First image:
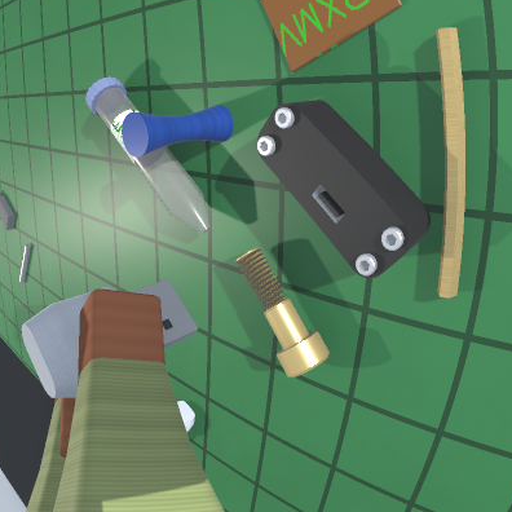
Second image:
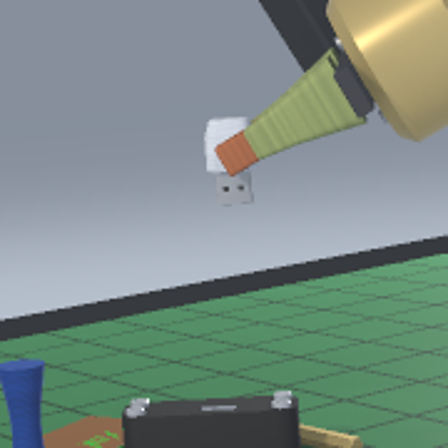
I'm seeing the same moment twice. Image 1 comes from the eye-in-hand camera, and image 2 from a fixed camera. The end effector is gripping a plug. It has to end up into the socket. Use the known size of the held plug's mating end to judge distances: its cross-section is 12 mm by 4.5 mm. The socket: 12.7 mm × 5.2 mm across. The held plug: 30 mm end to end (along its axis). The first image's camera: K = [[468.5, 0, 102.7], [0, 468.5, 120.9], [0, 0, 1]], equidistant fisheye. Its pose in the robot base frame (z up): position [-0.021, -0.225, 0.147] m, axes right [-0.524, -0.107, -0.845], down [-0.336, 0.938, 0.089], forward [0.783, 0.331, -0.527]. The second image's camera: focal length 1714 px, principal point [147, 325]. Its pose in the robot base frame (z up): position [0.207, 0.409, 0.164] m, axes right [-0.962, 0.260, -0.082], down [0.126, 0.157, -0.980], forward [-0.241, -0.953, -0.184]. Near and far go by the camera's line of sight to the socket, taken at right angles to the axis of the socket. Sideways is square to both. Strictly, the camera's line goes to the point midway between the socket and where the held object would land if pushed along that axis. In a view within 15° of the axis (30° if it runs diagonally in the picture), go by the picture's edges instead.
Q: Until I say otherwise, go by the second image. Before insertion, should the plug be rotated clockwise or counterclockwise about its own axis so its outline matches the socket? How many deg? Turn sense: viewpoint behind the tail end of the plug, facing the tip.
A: 2° counterclockwise
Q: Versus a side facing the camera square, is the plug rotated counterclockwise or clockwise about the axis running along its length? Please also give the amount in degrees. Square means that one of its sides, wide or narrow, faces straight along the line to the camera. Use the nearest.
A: Can't tell exactly from this view: probably between 36° clockwise and 1° clockwise. A closer look or another angle would help.
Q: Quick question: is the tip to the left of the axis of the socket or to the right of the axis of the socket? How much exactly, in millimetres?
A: 11.1 mm right
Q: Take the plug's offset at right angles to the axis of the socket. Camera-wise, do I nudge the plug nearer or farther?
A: nearer
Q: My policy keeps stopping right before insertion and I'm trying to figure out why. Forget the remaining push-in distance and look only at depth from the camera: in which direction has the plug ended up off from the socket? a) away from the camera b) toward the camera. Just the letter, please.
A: a
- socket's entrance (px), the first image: [328, 204]
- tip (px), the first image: [179, 307]
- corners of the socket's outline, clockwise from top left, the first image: [320, 184], [345, 213], [336, 224], [311, 195]
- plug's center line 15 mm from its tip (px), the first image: [114, 334]
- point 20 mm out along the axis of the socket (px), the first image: [292, 219]
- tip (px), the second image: [235, 203]
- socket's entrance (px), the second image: [219, 407]
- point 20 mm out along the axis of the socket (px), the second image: [214, 353]
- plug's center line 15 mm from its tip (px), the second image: [232, 161]
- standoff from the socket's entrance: 72.5 mm
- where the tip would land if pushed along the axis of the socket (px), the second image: [249, 403]
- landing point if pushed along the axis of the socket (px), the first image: [357, 221]
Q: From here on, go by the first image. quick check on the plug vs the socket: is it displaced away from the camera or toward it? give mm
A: toward the camera, 7.4 mm
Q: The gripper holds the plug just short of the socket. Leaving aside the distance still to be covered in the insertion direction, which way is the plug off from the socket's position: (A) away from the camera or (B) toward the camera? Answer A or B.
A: B
